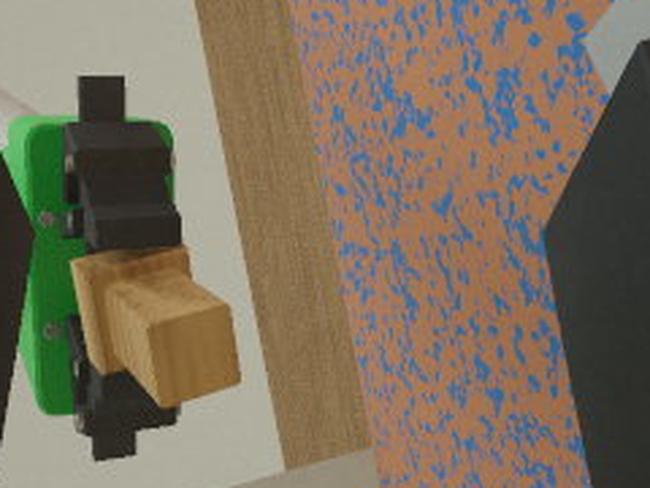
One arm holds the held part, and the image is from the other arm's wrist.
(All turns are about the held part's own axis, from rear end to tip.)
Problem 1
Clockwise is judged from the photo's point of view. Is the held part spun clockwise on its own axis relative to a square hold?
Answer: No

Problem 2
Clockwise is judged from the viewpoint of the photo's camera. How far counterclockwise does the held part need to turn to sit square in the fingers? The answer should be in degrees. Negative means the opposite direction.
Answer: -9

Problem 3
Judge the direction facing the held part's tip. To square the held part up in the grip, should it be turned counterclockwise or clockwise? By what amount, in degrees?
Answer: 9 degrees clockwise

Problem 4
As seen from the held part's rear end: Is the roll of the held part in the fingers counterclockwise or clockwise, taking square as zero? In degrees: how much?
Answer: 9 degrees clockwise
